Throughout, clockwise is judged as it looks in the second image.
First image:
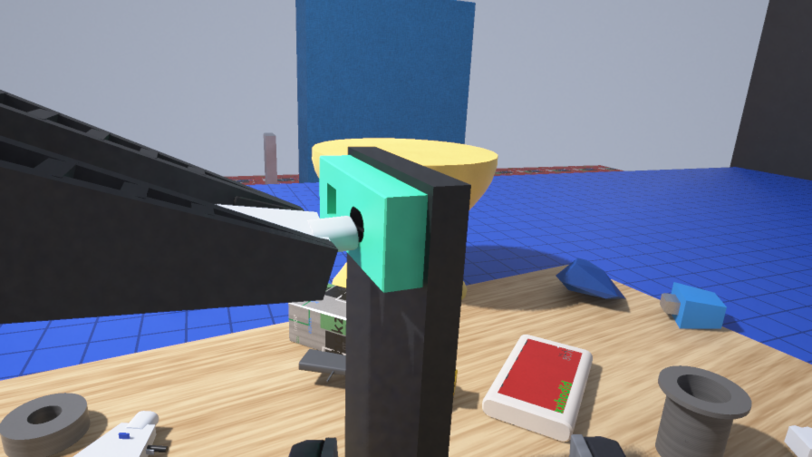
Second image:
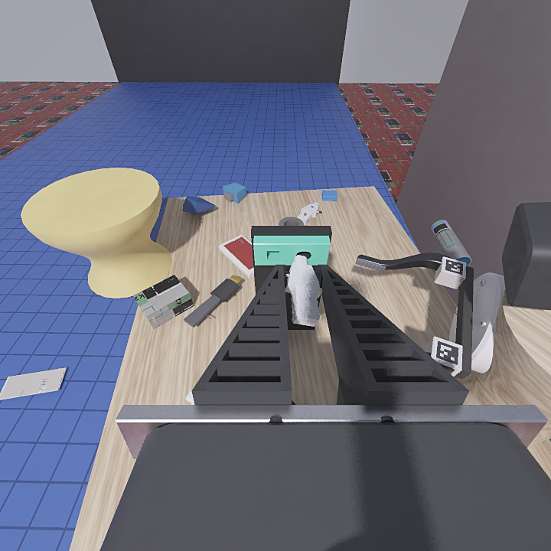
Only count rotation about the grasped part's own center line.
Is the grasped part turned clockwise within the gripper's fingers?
yes

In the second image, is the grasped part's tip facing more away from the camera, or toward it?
away

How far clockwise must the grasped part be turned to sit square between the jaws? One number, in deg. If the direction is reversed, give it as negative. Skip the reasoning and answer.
-18
